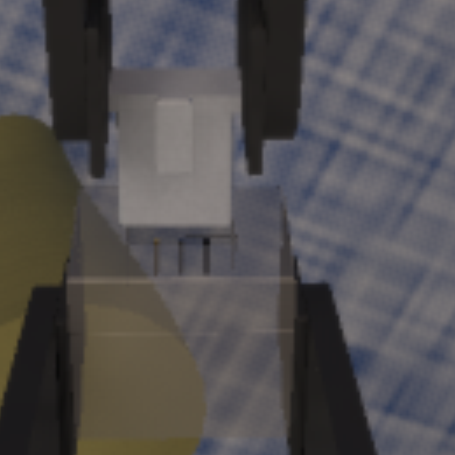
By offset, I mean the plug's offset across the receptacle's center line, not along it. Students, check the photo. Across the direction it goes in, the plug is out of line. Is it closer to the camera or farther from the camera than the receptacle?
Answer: Closer
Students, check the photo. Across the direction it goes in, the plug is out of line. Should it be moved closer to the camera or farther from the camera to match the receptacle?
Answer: Farther
